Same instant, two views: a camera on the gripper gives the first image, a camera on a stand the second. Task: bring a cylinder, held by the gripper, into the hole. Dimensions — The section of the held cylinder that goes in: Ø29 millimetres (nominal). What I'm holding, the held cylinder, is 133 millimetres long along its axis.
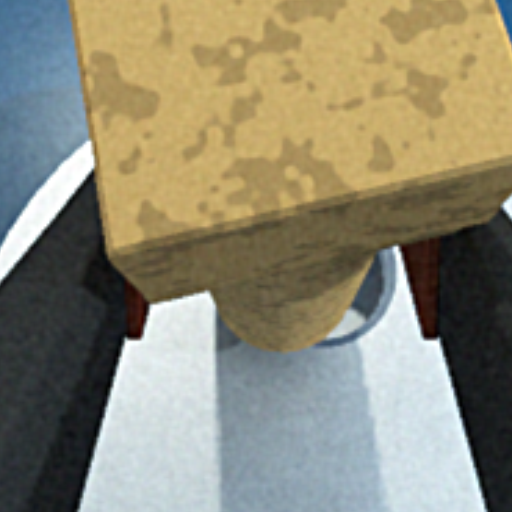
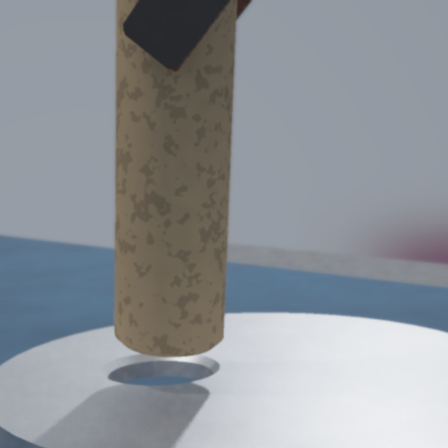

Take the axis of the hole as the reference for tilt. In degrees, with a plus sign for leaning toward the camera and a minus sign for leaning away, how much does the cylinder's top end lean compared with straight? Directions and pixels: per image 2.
+6°

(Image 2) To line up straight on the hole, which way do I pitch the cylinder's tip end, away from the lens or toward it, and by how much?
Toward the lens, 6°

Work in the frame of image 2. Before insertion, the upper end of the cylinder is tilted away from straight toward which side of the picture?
Right

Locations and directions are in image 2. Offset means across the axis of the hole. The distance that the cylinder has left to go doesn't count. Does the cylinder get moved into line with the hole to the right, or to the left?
left

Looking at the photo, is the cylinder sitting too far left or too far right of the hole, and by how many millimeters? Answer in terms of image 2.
Too far right, 2.8 mm

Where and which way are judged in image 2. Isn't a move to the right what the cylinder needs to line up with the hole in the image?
No

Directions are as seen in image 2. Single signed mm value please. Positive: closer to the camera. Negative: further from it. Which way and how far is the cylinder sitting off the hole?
10.0

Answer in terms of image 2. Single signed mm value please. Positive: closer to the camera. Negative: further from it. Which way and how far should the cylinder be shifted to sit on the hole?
-10.0

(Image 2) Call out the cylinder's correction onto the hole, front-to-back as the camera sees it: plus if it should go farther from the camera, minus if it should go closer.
+10.0 mm
